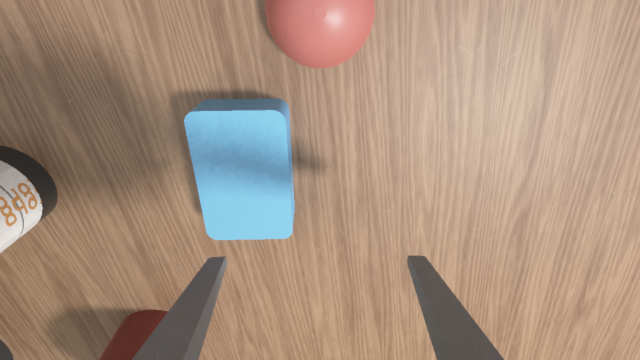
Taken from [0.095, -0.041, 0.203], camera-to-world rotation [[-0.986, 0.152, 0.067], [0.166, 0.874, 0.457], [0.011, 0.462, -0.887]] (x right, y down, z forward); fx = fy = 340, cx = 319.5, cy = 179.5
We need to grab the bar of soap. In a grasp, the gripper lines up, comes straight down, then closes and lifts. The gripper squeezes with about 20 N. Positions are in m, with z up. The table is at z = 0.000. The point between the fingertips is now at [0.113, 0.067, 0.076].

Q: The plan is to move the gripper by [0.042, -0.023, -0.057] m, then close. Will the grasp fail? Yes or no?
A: No

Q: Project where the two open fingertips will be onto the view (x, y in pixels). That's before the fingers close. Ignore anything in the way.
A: [170, 176] and [314, 175]

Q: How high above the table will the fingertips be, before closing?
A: 0.019 m

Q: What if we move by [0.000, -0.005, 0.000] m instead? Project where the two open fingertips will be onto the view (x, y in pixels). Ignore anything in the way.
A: [223, 251] and [407, 250]

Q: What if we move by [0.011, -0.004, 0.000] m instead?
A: [200, 256] and [383, 255]

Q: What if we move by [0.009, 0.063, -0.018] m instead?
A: [249, 320] and [390, 319]
